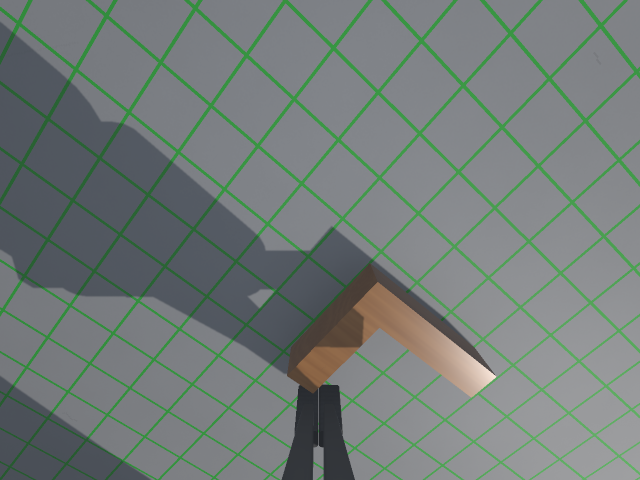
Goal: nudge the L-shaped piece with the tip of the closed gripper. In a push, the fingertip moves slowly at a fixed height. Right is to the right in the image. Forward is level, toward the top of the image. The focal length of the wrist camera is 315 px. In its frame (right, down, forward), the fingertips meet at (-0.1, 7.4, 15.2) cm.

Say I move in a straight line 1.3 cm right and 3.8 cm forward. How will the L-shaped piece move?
It slides, and turns clockwise by about 30° (seen from above).
